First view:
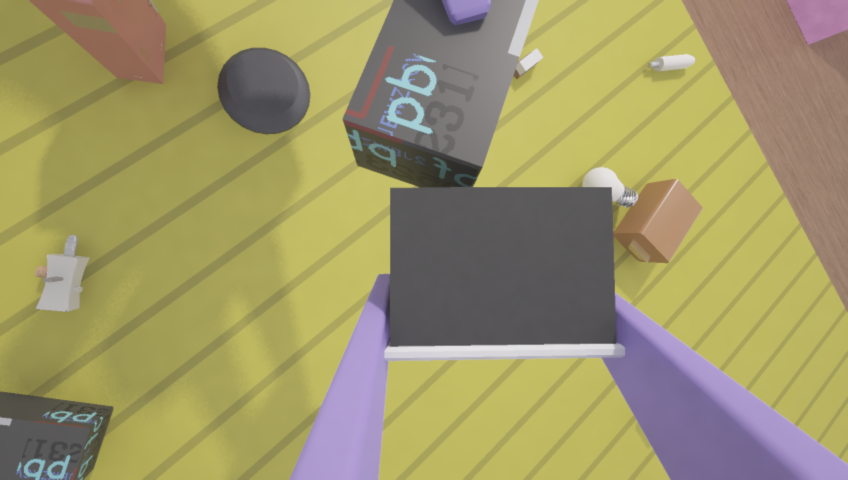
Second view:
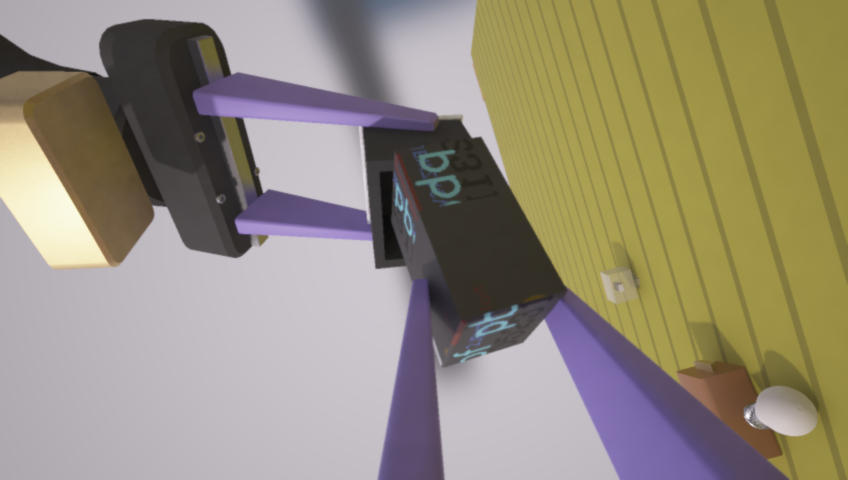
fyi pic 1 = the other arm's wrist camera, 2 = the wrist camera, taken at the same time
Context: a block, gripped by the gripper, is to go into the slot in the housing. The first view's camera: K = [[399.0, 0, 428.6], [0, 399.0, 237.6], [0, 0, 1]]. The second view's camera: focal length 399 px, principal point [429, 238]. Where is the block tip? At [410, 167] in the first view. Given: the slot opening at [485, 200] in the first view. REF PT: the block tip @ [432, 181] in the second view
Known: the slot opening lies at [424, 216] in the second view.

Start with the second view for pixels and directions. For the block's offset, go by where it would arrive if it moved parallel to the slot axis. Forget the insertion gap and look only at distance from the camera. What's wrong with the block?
Too close to the camera.
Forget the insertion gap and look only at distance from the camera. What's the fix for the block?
Move it away from the camera.
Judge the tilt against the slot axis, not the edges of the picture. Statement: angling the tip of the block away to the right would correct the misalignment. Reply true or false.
true
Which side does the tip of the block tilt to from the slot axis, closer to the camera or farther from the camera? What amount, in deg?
closer, 22°
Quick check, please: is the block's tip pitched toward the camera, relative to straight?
Yes
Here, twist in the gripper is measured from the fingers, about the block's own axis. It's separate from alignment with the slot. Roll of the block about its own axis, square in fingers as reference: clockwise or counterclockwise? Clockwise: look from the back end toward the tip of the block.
clockwise
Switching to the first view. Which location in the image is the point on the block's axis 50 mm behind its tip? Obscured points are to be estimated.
[462, 31]
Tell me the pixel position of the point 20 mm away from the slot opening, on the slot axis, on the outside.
[484, 134]
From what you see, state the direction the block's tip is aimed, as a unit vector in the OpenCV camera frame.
[-0.32, 0.92, -0.22]
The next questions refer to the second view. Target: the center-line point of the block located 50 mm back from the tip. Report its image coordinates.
[483, 300]
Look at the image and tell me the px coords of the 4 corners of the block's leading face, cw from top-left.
[396, 149], [477, 136], [459, 205], [392, 218]
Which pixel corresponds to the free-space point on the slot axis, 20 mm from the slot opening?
[433, 245]
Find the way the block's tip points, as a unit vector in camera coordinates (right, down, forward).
[-0.31, -0.81, 0.50]
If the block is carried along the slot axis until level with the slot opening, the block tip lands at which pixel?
[427, 168]
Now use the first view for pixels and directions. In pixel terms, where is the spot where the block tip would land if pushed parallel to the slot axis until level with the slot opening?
[410, 201]
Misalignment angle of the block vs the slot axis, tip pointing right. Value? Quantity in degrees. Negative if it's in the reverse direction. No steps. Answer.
-19
